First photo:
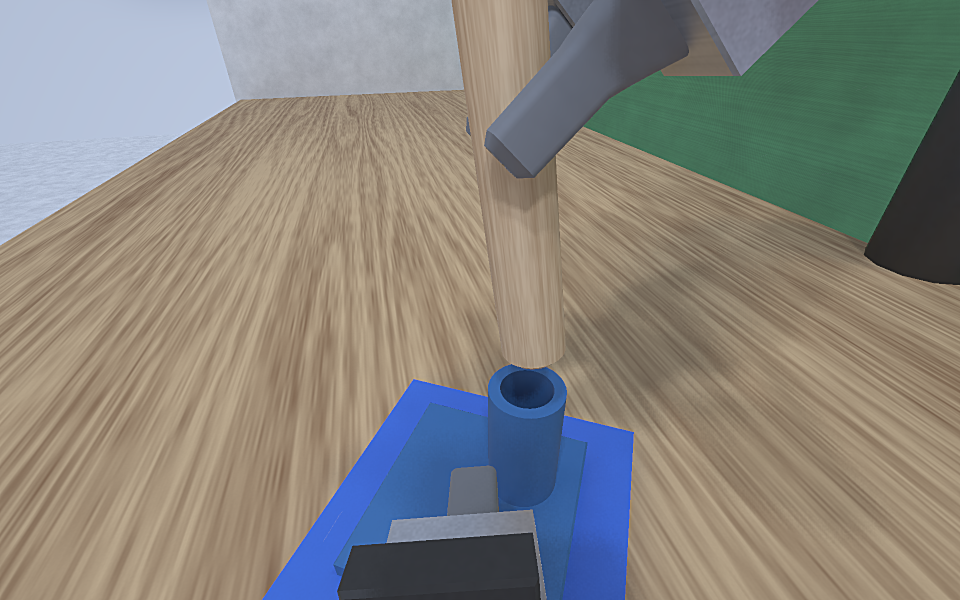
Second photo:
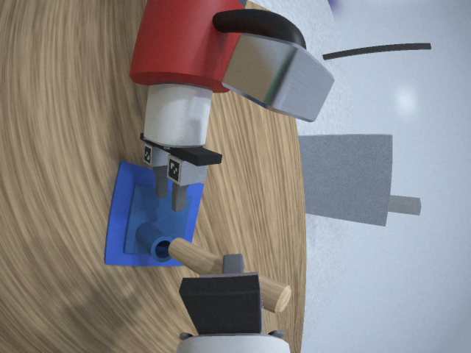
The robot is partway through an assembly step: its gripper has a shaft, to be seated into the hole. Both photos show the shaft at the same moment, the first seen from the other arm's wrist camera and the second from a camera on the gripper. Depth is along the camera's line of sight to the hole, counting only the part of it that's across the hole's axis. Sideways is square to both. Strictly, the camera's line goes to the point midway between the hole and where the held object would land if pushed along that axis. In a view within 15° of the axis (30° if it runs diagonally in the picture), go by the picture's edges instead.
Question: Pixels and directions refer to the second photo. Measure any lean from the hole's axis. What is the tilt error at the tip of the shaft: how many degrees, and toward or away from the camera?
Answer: 6.9° toward the camera
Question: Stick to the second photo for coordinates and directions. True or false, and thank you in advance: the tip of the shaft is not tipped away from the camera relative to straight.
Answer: True
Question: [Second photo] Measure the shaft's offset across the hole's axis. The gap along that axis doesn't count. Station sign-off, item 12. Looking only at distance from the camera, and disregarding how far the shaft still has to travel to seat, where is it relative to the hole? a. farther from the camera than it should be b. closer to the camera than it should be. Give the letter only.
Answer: b
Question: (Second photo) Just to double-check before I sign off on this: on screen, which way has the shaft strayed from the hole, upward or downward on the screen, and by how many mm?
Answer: Upward, 7 mm
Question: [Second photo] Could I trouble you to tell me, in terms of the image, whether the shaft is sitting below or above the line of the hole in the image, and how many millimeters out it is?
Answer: Above, 7 mm
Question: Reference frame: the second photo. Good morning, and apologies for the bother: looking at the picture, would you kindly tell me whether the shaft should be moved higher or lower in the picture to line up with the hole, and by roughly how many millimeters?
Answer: Lower, by 7 mm
